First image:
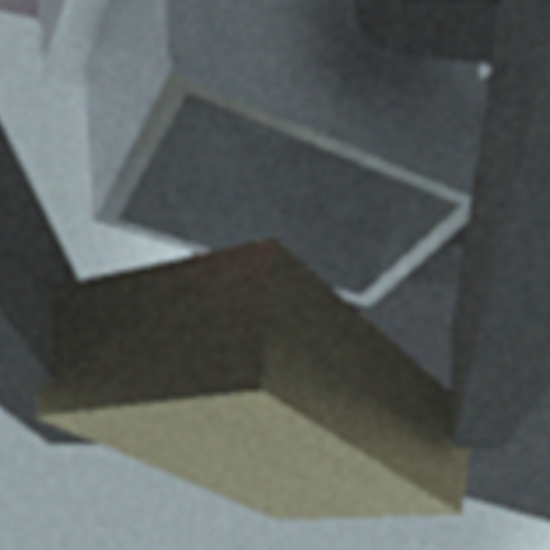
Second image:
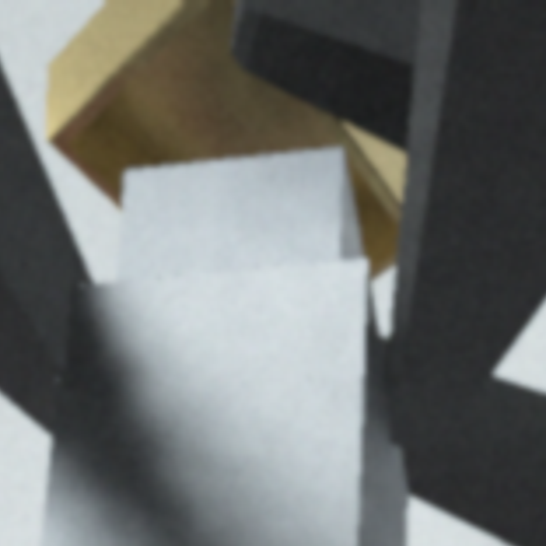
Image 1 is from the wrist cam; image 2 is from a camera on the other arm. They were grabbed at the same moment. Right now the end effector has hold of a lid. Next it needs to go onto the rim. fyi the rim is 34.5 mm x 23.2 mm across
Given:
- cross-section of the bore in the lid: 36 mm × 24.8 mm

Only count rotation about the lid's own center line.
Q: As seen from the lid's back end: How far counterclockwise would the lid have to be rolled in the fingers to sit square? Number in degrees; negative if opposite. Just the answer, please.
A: -31
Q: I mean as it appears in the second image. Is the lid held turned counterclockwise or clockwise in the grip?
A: clockwise
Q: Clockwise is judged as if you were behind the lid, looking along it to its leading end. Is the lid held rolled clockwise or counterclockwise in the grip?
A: counterclockwise
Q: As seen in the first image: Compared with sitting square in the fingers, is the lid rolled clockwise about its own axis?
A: no
